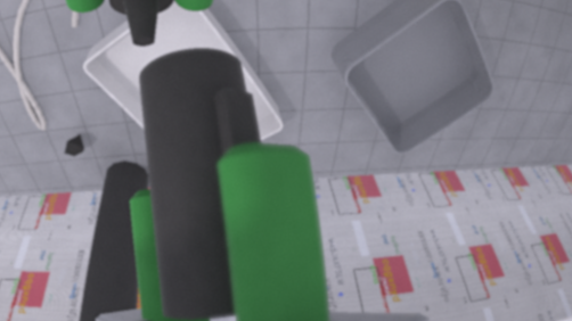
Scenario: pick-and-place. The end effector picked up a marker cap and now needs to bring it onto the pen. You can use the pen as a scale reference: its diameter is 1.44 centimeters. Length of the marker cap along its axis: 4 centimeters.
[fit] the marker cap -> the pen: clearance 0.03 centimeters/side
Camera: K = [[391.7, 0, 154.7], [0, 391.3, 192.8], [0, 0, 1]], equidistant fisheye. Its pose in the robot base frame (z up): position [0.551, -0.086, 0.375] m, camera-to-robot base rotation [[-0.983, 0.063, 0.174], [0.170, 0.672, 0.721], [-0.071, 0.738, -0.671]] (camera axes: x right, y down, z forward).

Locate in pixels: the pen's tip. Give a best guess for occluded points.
(143, 41)

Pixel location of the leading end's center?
(190, 72)

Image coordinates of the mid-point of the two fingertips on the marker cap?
(204, 174)

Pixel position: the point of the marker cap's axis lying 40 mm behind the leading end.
(219, 306)

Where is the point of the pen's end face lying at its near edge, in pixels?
(142, 37)

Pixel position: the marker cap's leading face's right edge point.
(241, 68)

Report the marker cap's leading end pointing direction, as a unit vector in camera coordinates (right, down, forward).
[-0.10, -0.98, 0.15]

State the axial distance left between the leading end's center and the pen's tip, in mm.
8.3 mm

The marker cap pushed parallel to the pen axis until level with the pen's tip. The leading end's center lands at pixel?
(186, 31)

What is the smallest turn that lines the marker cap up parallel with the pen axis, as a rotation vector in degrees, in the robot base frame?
[-5, 3, -2]

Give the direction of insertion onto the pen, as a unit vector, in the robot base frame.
[0.00, -0.64, -0.77]

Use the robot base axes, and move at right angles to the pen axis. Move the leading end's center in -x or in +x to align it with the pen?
+x

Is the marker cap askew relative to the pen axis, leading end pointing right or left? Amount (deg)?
left, 3.1 degrees

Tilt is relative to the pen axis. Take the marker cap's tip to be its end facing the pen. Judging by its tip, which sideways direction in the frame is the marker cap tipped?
Left

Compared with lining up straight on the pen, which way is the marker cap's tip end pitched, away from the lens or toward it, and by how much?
Away from the lens, 5.5°

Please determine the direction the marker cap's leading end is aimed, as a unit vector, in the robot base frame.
[0.07, -0.57, -0.82]

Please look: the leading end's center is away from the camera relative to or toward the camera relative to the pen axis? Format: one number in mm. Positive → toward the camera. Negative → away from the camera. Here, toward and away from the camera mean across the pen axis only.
3.4
